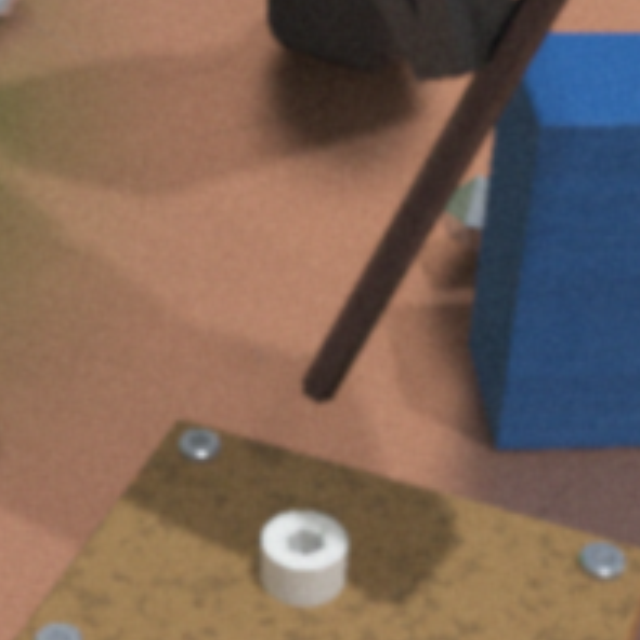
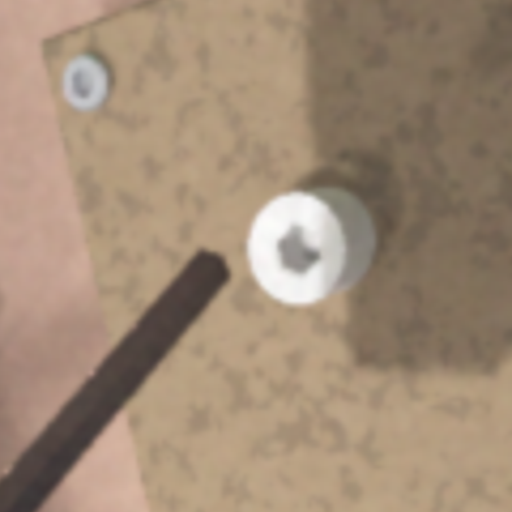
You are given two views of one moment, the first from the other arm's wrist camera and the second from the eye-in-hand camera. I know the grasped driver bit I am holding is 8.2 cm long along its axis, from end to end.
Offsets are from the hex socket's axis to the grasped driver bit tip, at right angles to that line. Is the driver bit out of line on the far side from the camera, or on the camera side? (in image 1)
On the far side from the camera, 3.0 mm.
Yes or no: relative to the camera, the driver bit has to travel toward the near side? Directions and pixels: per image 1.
Yes
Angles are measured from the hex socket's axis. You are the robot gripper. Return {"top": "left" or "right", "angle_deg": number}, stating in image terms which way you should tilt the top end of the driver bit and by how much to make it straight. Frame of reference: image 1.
{"top": "left", "angle_deg": 19}
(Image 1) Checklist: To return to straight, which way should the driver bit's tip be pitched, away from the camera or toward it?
The tip should be pitched 8° toward the camera.
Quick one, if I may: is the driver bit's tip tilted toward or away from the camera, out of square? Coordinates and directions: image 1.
Away
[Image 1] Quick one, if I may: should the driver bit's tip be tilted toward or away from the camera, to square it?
Toward
